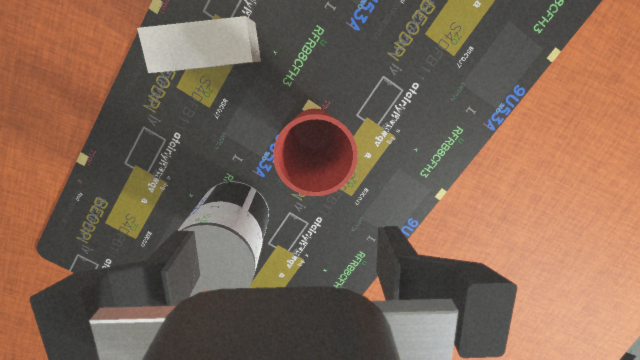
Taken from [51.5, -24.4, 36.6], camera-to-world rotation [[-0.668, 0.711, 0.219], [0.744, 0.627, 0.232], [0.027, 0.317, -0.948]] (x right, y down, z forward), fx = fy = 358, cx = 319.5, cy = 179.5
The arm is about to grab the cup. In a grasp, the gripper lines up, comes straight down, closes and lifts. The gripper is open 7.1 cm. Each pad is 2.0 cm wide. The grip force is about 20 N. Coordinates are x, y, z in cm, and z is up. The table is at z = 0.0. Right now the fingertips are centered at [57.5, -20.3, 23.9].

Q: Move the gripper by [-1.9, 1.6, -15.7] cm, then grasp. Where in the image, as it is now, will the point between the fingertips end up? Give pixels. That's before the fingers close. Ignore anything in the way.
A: [329, 149]

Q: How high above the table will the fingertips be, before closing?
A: 8.2 cm

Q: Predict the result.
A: A finger hits the cup on the way in.

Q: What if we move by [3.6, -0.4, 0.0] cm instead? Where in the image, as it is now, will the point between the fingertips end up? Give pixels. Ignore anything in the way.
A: [224, 303]

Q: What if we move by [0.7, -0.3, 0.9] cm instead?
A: [269, 271]

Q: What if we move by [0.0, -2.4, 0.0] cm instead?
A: [239, 214]

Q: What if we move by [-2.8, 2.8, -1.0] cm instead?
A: [383, 232]
